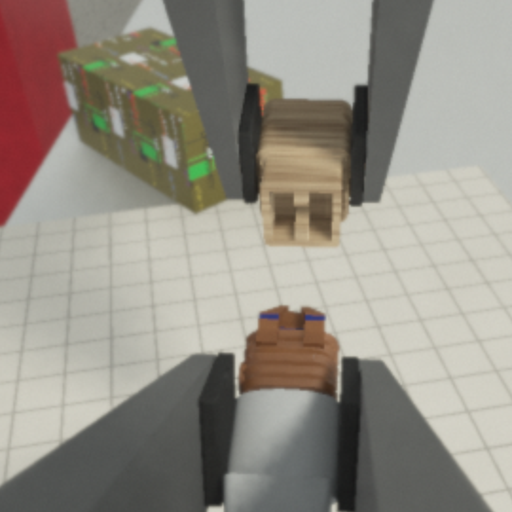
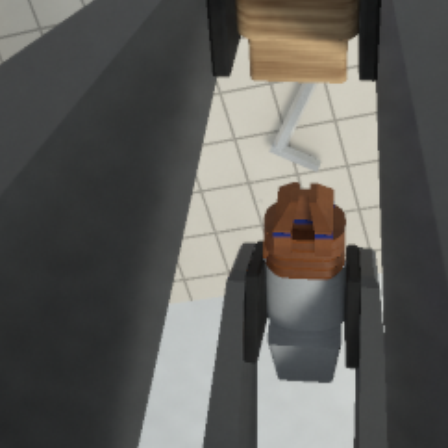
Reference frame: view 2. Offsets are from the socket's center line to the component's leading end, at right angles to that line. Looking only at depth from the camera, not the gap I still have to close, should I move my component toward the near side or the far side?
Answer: Toward the far side.
